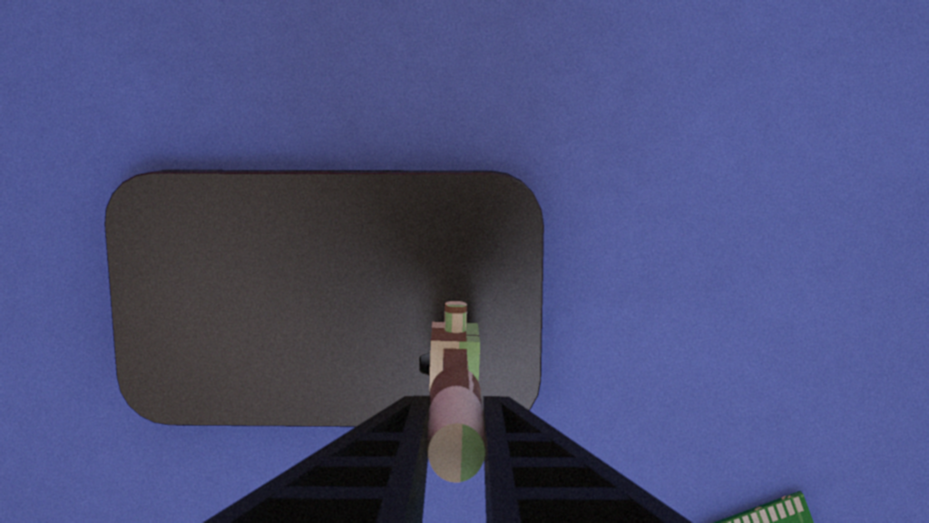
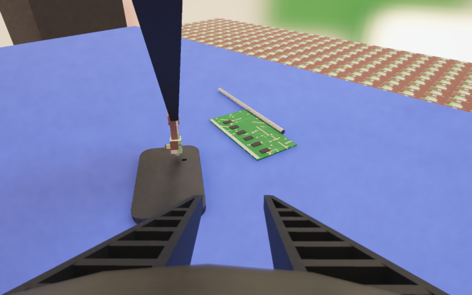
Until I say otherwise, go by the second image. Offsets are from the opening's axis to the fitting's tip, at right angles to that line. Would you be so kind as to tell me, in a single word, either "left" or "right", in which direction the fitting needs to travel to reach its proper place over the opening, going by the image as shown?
right
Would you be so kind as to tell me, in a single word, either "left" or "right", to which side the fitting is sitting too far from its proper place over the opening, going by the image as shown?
left
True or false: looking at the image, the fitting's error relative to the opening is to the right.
False
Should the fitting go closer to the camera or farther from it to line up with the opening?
Closer
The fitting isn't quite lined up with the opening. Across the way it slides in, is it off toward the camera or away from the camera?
away
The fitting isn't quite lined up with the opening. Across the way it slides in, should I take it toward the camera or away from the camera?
toward
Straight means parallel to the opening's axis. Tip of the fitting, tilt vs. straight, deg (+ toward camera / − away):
2°
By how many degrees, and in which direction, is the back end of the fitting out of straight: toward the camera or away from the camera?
2°, away from the camera
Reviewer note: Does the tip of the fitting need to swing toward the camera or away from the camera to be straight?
The tip needs to swing 2° away from the camera.
